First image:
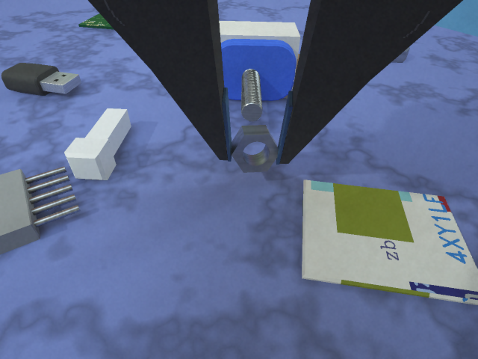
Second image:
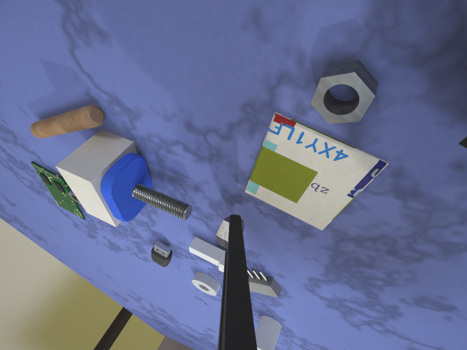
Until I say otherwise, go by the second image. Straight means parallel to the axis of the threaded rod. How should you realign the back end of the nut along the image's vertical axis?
Tilt it up
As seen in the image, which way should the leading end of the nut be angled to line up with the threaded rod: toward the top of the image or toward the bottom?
bottom
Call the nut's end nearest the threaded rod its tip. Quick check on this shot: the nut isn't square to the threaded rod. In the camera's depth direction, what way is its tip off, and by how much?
Away from the camera, 9.6°
